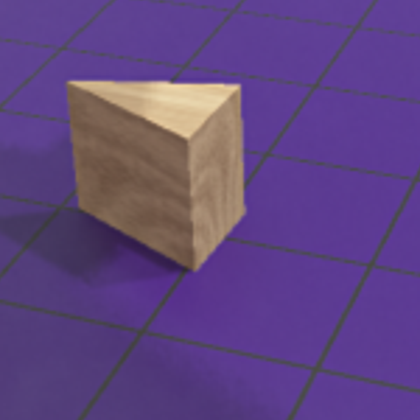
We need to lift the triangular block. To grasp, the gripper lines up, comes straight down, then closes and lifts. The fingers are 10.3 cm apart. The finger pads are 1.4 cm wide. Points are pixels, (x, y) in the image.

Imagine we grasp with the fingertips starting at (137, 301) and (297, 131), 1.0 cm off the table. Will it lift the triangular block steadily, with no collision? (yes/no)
yes
